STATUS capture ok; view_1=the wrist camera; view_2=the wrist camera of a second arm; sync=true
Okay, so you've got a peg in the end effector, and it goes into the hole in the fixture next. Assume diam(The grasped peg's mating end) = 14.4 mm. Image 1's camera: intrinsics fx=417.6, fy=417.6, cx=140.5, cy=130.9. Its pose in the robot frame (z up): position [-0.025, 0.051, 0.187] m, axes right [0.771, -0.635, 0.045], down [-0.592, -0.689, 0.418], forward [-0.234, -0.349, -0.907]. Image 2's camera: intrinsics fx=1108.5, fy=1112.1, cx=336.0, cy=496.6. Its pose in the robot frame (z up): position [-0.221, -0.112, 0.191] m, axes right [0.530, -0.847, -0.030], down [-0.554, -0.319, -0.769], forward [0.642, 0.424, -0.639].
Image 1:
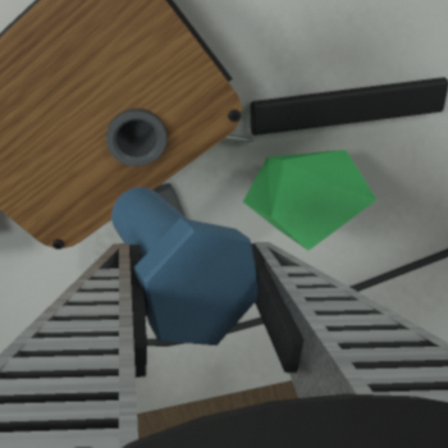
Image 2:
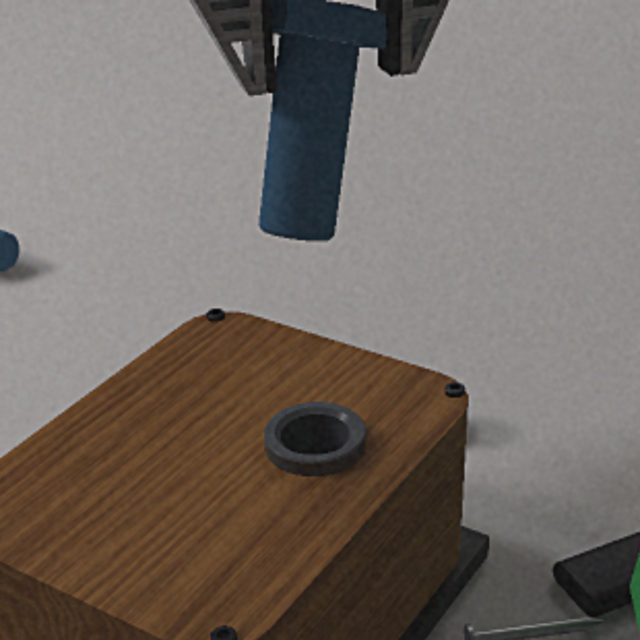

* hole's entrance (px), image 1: (136, 140)
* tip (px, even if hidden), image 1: (137, 212)
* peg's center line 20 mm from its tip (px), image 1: (164, 243)
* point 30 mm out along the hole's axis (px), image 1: (140, 184)
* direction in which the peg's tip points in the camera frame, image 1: [-0.30, -0.15, 0.94]
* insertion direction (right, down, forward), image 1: [-0.05, -0.42, 0.91]
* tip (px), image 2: (296, 235)
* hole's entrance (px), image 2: (314, 430)
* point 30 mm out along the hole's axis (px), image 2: (308, 306)
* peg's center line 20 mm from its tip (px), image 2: (309, 123)
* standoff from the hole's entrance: 45 mm
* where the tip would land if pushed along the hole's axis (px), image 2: (307, 429)
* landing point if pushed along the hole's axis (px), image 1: (132, 138)
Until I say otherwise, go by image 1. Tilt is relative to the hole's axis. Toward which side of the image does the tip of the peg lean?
Left
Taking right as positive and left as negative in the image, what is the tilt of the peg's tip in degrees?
-16.0°
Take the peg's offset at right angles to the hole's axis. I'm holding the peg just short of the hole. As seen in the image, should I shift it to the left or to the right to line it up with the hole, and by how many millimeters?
To the right, 1 mm
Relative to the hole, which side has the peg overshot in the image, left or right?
Left
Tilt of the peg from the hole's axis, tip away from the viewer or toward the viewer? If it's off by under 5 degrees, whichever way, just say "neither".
away
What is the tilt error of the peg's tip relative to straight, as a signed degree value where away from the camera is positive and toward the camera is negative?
+14.7°
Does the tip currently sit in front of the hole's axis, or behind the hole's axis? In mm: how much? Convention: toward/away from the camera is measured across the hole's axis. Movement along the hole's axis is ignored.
1 mm in front
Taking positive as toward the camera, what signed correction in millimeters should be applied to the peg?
-1 mm
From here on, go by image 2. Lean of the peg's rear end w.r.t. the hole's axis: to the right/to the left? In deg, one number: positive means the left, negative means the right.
-10.4
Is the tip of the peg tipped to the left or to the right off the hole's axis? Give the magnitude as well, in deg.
10.4 degrees left
